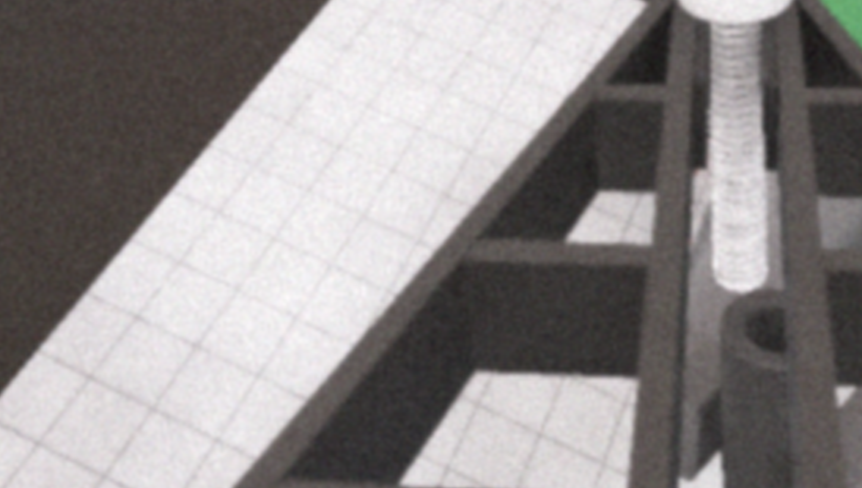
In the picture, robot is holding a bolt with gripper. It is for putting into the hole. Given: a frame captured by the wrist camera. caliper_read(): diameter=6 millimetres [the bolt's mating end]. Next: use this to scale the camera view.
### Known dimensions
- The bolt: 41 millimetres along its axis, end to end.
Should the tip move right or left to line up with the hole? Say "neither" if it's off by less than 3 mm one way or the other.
right
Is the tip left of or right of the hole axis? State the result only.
left
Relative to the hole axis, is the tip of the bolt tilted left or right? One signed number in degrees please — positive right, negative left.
1
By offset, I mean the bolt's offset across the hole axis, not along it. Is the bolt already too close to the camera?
No
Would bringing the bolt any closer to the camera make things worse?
No
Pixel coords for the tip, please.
(740, 273)
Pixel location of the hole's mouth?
(774, 324)
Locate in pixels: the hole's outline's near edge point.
(774, 347)
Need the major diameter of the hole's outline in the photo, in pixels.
62 px
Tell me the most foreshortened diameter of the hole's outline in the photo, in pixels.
45 px
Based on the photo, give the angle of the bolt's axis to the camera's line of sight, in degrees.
49 deg
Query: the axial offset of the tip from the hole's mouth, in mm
6.2 mm
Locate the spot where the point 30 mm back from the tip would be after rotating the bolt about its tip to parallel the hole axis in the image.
(740, 43)
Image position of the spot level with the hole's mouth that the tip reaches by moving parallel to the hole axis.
(740, 316)
